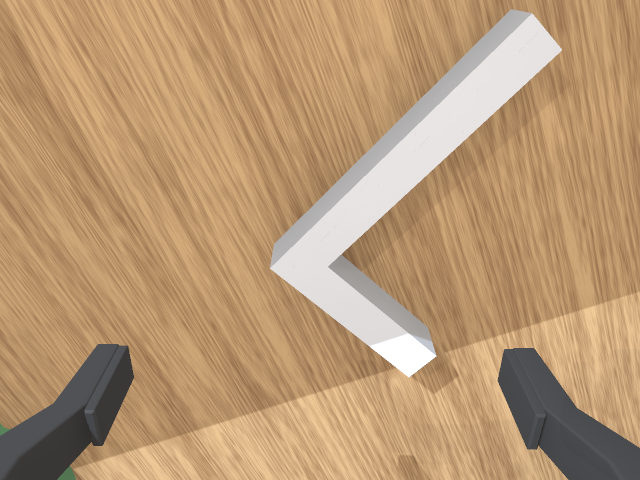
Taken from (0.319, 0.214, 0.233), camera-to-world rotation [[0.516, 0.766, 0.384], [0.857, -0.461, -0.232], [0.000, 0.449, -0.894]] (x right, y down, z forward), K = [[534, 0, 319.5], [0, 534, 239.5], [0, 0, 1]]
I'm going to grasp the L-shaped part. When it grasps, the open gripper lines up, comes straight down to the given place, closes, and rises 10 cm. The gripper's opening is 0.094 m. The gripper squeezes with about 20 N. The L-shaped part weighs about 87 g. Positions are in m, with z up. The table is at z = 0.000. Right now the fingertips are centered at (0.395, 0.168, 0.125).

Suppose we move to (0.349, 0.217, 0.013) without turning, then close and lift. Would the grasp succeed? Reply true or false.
false
